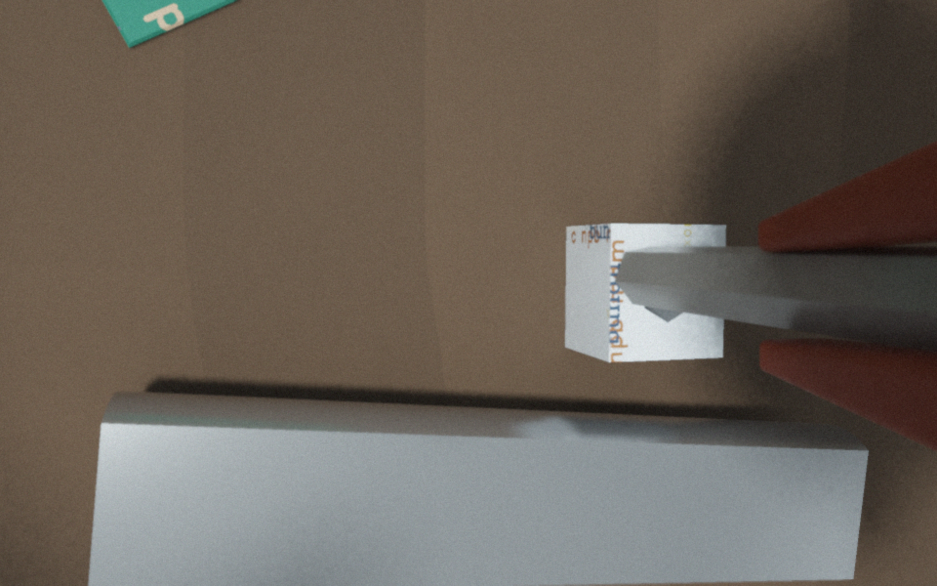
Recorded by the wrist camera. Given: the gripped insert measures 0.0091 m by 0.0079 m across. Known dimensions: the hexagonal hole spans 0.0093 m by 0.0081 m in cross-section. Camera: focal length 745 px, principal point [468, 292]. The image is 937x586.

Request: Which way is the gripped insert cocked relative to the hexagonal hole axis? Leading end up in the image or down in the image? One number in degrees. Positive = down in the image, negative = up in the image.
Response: 0
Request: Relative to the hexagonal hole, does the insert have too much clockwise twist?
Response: Yes.
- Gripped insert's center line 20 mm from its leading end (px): [719, 281]
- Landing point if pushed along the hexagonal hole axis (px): [636, 274]
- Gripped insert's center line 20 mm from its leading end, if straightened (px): [719, 281]
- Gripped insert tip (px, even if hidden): [640, 275]
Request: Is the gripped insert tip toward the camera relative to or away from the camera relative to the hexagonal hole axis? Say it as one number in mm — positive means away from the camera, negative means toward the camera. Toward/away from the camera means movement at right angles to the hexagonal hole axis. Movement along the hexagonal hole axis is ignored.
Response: -6
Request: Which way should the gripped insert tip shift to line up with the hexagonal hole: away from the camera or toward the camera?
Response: Away
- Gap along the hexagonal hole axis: 1 mm
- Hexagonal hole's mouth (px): [668, 292]
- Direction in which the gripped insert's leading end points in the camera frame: [-0.26, -0.06, 0.96]
